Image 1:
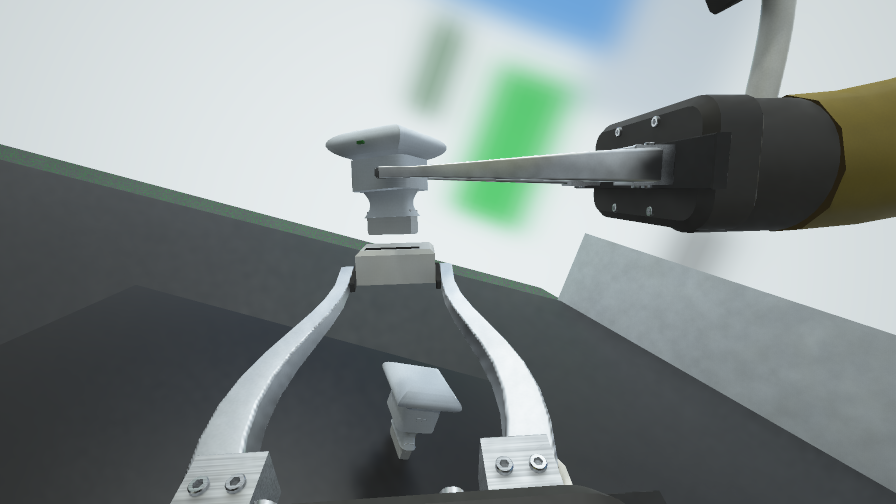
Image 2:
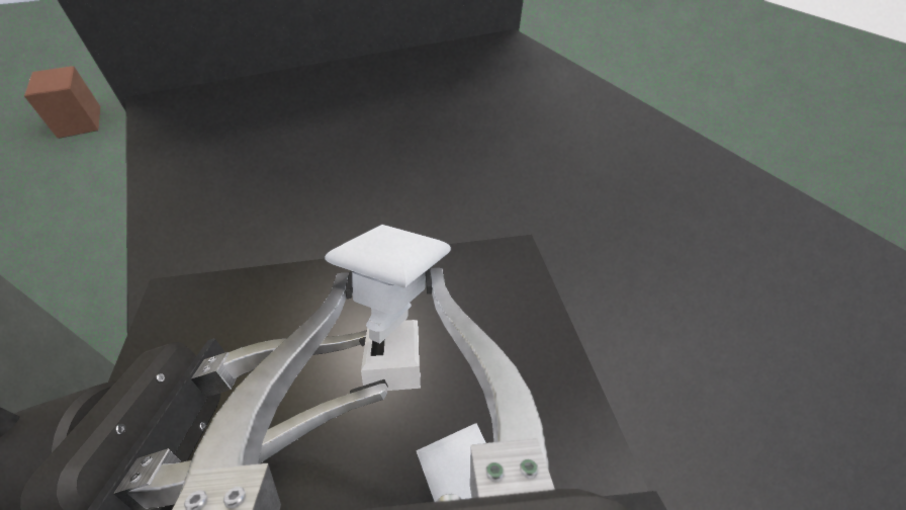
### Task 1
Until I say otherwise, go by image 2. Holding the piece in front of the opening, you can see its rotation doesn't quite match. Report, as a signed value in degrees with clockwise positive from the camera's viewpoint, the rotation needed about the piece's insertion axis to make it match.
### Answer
-31 degrees
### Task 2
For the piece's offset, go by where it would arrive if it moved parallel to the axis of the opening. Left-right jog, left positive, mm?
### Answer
5.8 mm
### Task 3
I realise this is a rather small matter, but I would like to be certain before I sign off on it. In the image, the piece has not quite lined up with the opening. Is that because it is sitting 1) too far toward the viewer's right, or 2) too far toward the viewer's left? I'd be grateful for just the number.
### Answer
1
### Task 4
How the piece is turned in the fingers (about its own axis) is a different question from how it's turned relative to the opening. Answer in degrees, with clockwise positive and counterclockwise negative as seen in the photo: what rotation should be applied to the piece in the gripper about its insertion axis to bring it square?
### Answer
-31°
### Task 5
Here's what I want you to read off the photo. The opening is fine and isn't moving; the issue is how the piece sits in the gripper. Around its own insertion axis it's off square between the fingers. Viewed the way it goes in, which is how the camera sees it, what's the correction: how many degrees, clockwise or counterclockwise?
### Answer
31 degrees counterclockwise
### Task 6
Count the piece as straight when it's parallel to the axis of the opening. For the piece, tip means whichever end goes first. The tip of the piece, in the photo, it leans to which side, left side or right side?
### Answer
left
